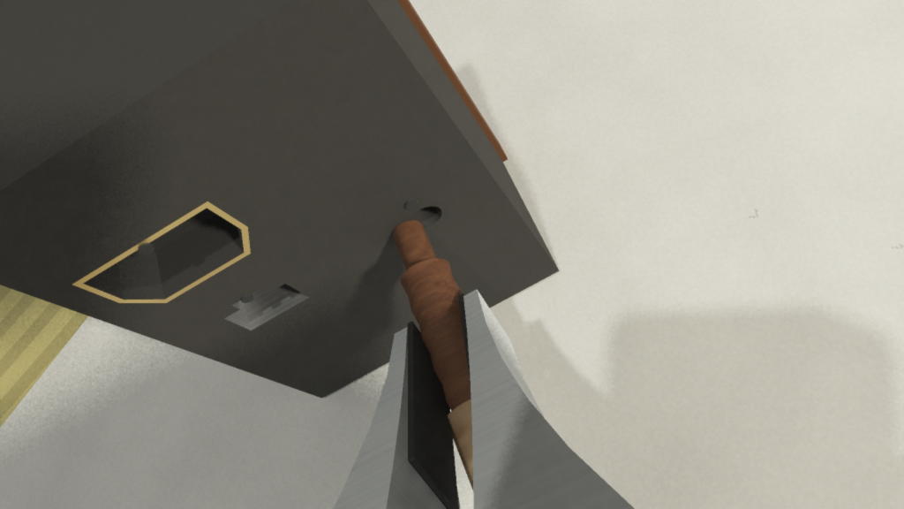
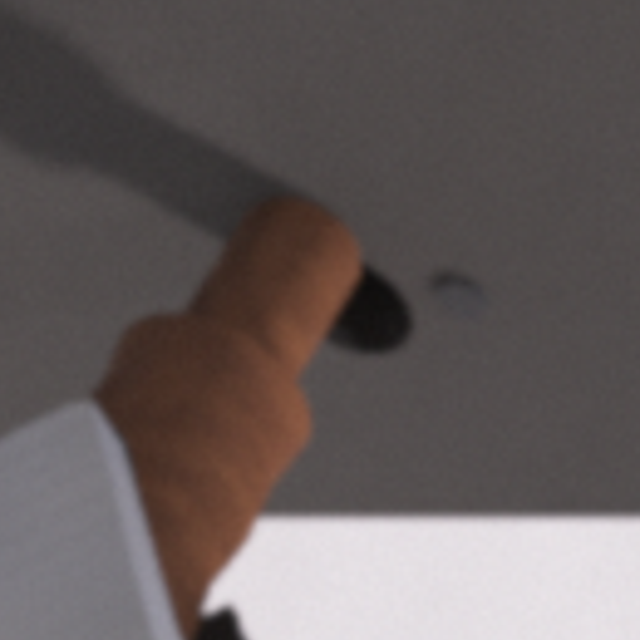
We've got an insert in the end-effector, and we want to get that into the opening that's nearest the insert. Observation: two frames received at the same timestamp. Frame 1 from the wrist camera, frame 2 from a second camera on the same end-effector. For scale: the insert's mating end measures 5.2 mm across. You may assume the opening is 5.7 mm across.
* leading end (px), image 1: (407, 229)
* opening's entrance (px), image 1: (425, 217)
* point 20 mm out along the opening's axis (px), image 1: (470, 322)
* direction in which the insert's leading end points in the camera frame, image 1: [-0.35, -0.81, 0.48]
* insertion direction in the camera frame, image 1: [-0.35, -0.81, 0.48]
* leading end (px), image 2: (303, 242)
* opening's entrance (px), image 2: (347, 304)
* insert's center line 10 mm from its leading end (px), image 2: (198, 412)
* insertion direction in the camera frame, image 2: [0.51, -0.65, 0.56]
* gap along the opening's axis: 0 mm
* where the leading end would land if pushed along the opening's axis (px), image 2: (304, 240)
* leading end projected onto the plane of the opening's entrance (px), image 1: (407, 228)

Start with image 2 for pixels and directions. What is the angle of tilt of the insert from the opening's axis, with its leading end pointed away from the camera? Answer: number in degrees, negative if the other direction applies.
0.0

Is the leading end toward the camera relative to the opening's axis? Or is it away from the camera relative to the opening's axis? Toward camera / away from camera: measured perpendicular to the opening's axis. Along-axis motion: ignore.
toward

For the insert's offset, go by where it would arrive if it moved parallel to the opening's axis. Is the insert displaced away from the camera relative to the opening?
No

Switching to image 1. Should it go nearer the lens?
Yes
